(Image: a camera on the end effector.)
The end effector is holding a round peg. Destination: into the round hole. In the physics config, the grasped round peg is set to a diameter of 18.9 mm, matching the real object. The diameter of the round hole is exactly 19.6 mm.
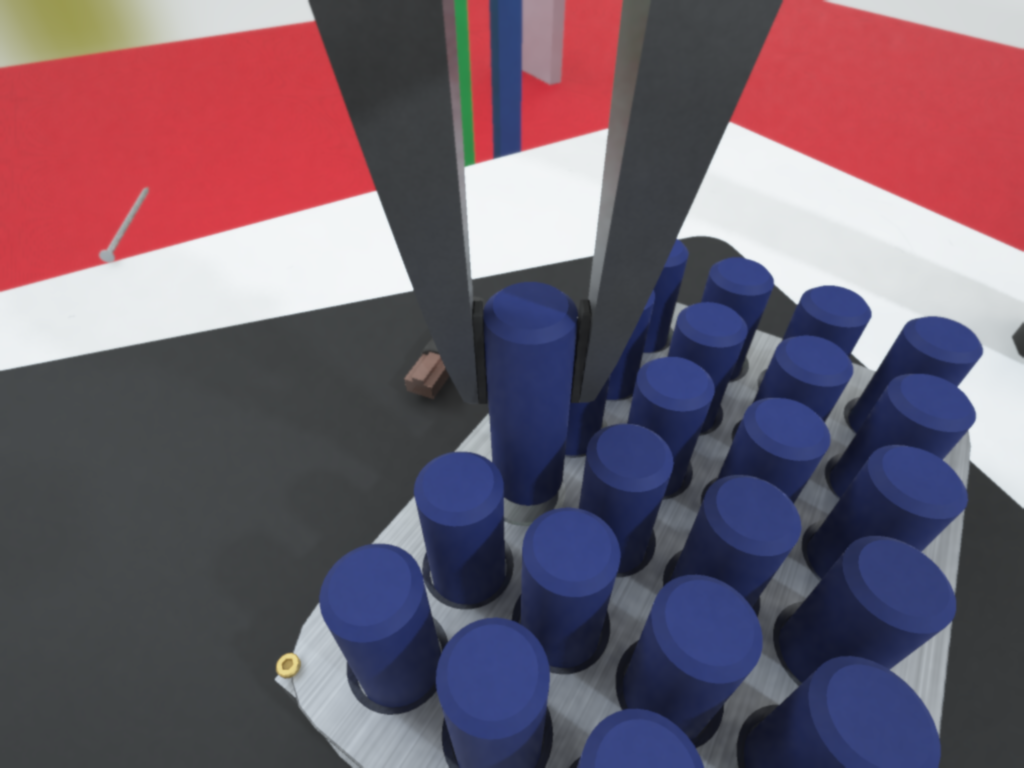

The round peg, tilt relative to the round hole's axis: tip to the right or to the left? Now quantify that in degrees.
0°
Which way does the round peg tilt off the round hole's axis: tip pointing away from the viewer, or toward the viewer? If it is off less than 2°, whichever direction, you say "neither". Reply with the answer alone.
neither
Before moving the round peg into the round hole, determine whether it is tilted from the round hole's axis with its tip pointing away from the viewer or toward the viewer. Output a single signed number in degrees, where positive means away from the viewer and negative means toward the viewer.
1
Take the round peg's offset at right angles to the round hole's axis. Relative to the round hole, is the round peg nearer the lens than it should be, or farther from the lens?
Nearer
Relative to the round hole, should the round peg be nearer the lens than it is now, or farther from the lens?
Farther
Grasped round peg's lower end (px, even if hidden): (527, 479)
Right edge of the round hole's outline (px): (559, 490)
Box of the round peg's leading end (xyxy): [500, 457, 555, 503]
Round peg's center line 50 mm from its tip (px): (529, 343)
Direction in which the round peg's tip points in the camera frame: [0.02, 0.69, 0.72]
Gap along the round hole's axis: 6.1 mm
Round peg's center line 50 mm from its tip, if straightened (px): (531, 340)
